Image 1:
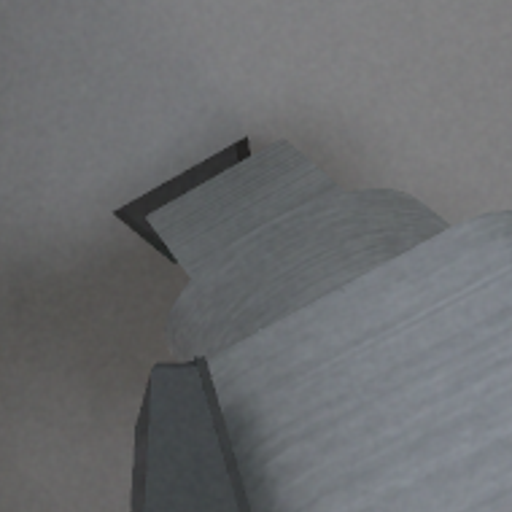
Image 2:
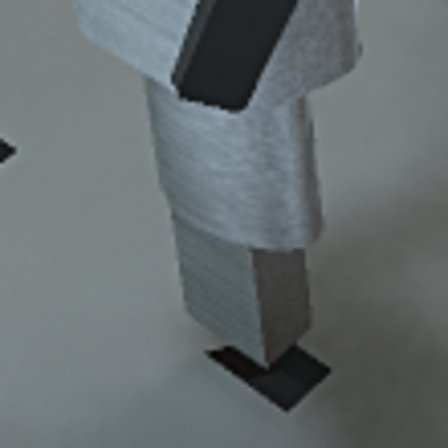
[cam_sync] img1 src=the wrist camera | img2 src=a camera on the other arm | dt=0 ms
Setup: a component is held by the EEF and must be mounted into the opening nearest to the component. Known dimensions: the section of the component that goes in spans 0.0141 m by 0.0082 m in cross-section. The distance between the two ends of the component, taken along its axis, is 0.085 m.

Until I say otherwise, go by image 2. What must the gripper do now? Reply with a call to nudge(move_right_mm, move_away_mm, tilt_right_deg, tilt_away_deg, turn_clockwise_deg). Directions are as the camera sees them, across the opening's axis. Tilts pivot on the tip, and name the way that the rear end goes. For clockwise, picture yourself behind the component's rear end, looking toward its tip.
nudge(1.7, -1.6, 3, -1, -1)
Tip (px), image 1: (231,210)
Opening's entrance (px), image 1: (198,208)
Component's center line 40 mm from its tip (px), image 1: (432,432)
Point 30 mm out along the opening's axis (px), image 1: (312,367)
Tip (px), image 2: (256,326)
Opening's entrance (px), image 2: (275,366)
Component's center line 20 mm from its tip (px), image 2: (235,163)
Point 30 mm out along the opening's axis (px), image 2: (258,121)
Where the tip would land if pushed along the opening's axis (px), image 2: (259,359)
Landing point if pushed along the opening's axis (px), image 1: (217,192)
